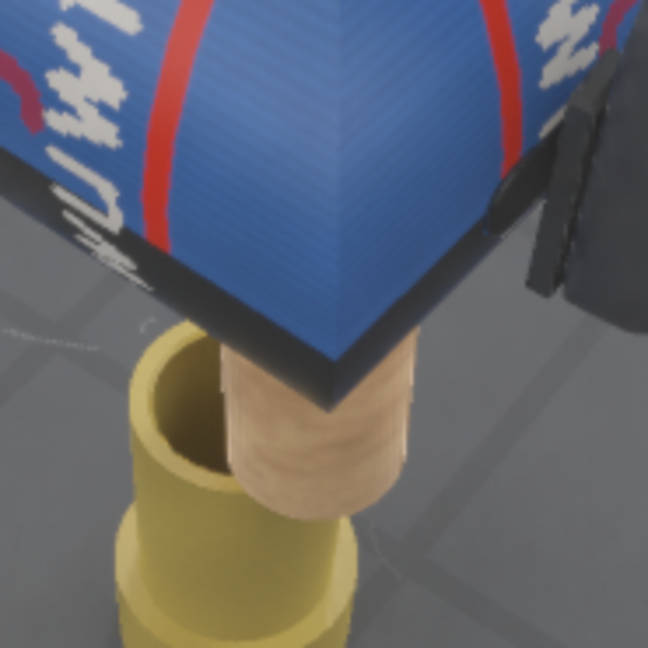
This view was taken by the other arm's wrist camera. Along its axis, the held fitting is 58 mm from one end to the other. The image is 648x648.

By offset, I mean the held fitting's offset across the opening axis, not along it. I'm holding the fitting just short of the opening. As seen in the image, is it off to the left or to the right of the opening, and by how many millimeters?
To the right, 5.7 mm
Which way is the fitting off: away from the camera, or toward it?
toward
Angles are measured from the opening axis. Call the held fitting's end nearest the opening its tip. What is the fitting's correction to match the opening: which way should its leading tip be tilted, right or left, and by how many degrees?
Left, 2 degrees
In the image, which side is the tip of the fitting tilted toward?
Right
